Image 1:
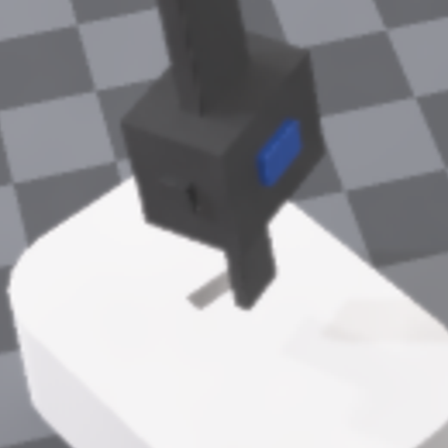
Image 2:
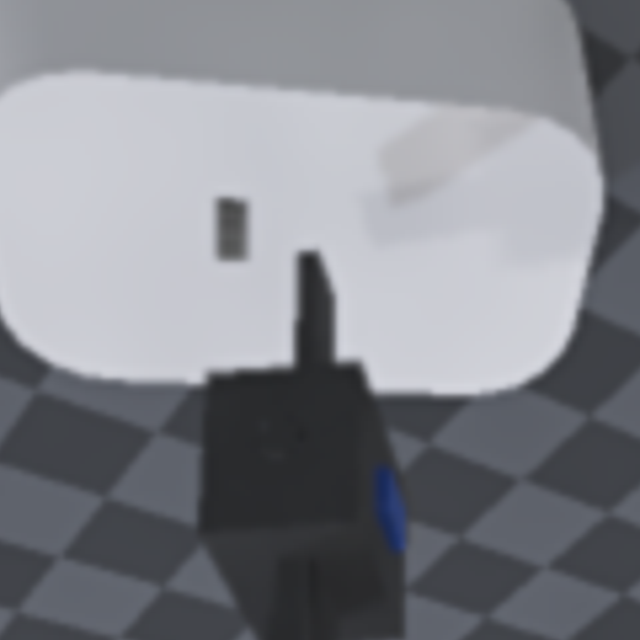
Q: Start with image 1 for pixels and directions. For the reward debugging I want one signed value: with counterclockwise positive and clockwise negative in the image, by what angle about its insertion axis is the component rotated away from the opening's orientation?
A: 17.1°
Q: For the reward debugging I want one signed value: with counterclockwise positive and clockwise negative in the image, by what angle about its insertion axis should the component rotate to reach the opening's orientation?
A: -17.1°
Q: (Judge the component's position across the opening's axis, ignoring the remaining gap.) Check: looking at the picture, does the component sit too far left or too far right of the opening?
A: Too far right
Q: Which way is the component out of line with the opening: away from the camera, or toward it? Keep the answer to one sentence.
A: It is out of line toward the camera.
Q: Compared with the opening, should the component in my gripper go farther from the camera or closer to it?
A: It should go farther from the camera.
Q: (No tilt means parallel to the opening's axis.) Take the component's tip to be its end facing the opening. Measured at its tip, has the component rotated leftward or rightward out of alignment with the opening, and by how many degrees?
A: Rightward, 4.7°
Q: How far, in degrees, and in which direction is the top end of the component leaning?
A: 4.7° to the left
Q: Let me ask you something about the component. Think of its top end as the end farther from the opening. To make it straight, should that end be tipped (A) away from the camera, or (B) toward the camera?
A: B
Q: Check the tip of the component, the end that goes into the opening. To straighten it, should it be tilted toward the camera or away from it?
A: Away from it
